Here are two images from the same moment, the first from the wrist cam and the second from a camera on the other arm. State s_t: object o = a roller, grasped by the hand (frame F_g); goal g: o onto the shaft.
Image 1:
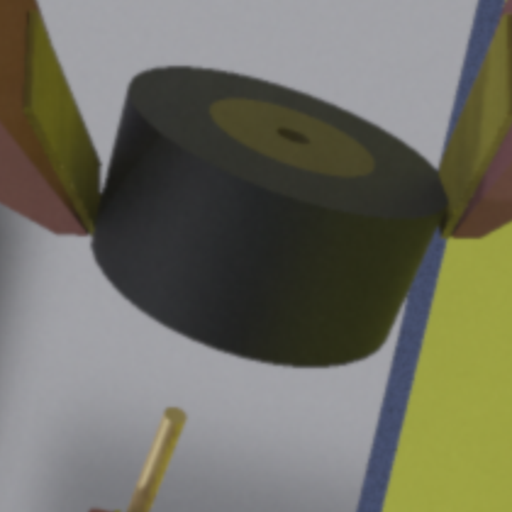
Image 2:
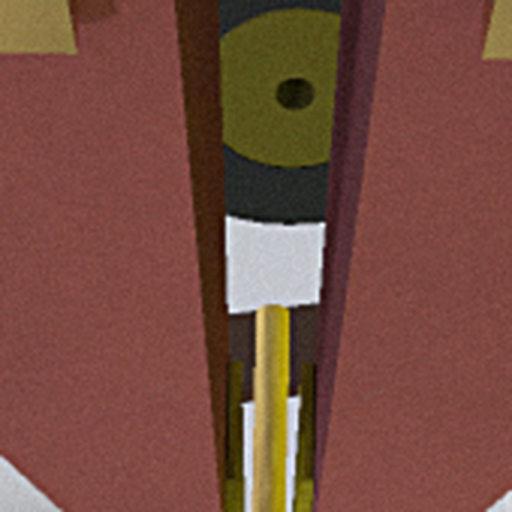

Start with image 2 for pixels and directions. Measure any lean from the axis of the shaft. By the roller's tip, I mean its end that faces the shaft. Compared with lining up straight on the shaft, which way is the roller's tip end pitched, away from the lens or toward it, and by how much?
Toward the lens, 7°
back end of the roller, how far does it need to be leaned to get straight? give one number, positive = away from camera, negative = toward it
-7°
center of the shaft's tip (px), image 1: (175, 414)
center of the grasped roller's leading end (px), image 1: (242, 282)
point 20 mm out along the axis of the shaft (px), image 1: (214, 315)
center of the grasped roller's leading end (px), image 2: (295, 94)
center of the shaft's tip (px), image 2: (273, 313)
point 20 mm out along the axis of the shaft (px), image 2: (276, 149)
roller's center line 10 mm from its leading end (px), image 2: (294, 25)
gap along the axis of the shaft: 26.9 mm
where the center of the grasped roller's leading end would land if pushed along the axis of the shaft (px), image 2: (290, 313)
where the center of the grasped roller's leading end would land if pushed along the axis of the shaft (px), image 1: (187, 418)
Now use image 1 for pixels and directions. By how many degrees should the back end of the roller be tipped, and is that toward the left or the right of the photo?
2°, toward the right.
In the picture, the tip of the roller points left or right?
right
